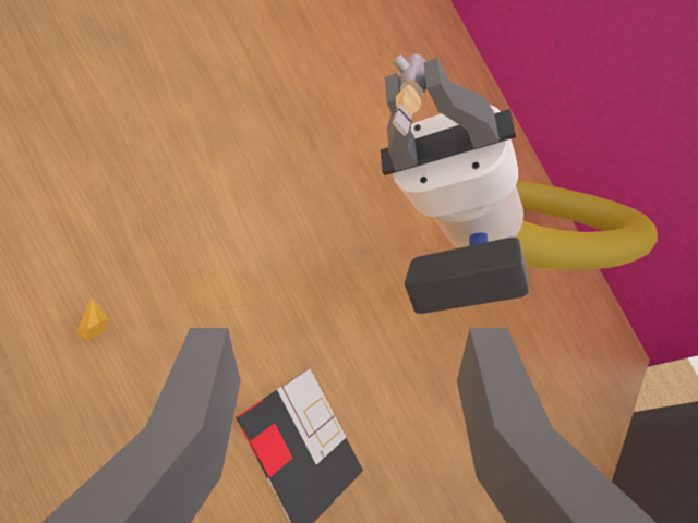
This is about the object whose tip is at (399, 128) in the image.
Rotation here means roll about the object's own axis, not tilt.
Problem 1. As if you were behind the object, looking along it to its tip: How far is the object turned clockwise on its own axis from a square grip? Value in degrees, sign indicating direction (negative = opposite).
22
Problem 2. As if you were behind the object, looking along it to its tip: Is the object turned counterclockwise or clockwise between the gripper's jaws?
Clockwise
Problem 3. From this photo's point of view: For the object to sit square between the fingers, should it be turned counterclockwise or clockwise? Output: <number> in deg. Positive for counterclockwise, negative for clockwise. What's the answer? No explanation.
-22
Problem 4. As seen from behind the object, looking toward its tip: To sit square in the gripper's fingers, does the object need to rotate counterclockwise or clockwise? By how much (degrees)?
Counterclockwise, 22°
